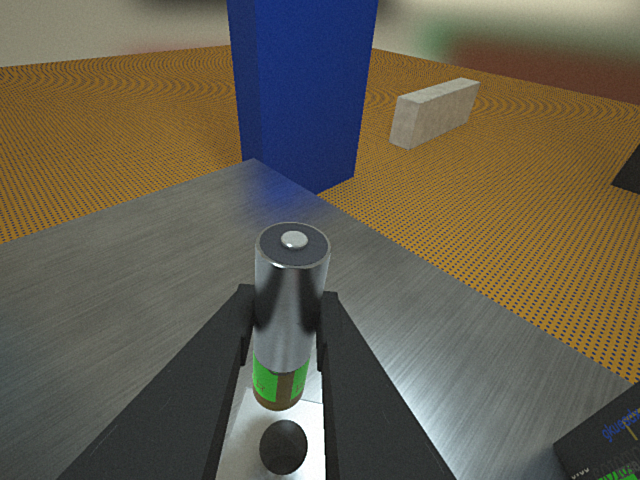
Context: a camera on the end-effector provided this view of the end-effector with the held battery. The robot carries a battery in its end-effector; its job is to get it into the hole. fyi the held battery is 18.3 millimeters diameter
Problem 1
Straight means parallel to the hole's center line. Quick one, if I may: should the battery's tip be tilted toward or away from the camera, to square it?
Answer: Away
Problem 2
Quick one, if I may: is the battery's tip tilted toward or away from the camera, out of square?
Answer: Toward
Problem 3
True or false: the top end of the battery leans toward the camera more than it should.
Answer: False
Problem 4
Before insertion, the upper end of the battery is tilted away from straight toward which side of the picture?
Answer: Right
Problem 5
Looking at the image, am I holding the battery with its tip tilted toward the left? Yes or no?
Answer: Yes
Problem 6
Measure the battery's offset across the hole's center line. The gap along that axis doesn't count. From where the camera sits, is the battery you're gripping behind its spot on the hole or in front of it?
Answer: Behind
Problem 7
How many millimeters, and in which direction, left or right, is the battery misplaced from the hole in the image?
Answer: 1 mm, left
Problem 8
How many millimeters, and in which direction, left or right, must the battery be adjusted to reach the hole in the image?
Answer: 1 mm, right
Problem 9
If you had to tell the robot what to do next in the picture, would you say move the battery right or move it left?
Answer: I'd say move it right.
